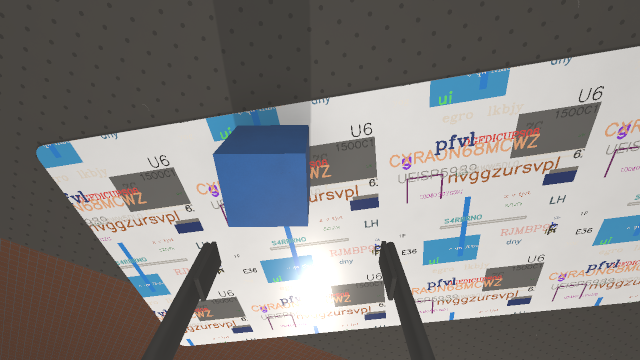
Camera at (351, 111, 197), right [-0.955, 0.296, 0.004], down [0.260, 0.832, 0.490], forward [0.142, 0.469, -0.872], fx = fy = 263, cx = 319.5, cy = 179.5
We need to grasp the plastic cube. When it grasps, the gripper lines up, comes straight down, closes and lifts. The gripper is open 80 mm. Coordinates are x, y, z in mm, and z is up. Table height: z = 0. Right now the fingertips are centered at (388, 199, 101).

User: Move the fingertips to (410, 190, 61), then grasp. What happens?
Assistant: The fingers miss it, and close on air.
